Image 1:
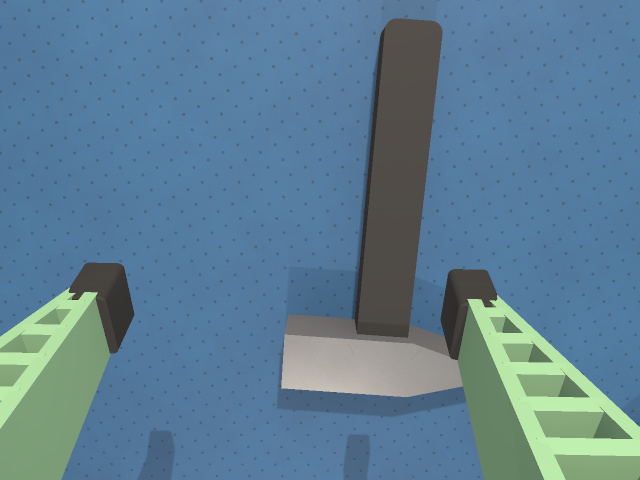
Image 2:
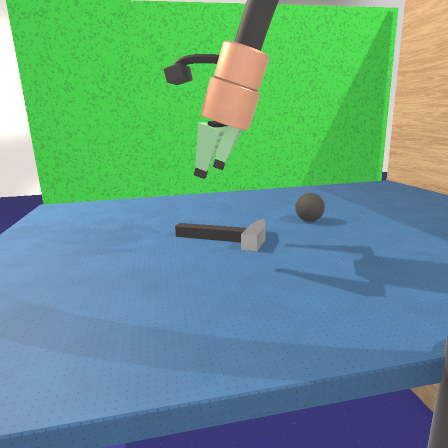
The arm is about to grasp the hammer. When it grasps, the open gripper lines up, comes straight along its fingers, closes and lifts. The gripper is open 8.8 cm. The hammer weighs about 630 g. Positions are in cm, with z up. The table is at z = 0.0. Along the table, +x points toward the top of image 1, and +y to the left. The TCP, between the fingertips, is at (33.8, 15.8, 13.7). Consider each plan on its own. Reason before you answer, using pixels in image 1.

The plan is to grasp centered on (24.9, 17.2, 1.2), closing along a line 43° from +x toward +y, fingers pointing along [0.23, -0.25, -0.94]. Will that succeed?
Open fingertips: (220, 321) and (333, 433)
Their height above the table: 1.2 cm
Way in: clear.
The fingers overlap it by 0.8 cm from their tips.
They meet a corner or a slope.
That's too steep for friction to hold.
Answer: No.

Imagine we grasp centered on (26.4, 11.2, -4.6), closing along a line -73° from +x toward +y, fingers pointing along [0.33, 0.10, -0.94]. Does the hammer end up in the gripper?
Open fingertips: (314, 334) and (448, 296)
Their height above the table: -4.6 cm
Way in: a finger hits the hammer at (507, 377).
Answer: No.

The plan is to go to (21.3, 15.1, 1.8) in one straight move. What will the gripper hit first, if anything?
Path of the gripper's tip: (286, 293) to (316, 446)
Height above the table: 13.7 cm to 1.8 cm
Nothing is in the way.
Answer: Nothing
